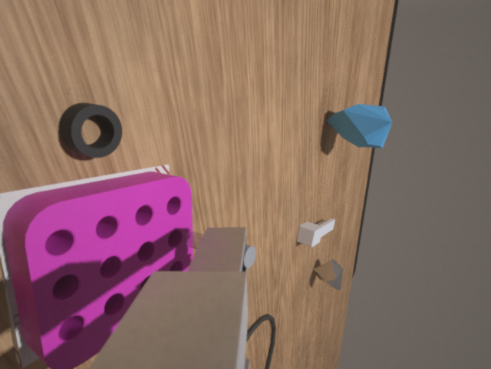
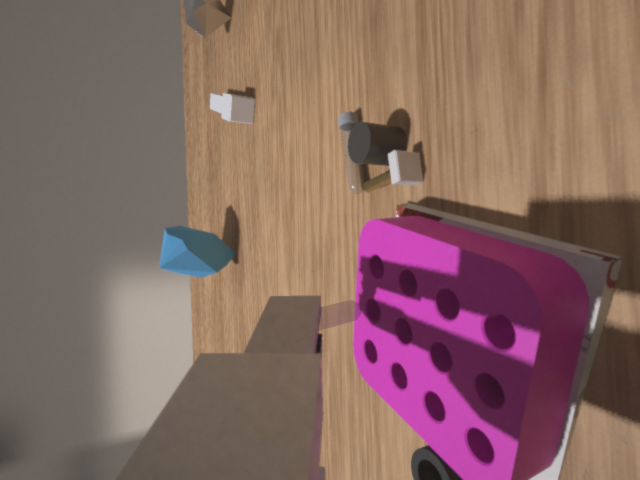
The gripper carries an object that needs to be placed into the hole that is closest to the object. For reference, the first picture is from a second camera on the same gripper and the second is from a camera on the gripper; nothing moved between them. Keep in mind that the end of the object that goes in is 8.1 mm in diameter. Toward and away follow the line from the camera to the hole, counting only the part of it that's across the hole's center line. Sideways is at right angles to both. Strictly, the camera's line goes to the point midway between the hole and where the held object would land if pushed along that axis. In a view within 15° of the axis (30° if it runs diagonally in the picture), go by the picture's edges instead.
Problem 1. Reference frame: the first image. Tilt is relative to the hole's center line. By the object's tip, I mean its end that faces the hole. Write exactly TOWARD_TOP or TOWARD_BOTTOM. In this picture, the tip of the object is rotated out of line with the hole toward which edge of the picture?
TOWARD_BOTTOM

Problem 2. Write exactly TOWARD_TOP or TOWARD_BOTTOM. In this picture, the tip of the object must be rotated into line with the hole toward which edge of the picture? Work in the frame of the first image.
TOWARD_TOP

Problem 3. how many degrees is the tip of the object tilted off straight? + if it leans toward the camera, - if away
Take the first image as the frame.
-2°

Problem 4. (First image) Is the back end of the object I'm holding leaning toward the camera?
Yes.

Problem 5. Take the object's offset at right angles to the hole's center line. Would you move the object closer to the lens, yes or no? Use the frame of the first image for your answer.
Yes

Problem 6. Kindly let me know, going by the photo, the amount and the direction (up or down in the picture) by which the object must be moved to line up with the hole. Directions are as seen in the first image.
Down, 2 mm

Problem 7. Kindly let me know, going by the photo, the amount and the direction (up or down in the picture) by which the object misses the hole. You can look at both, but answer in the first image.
Up, 2 mm
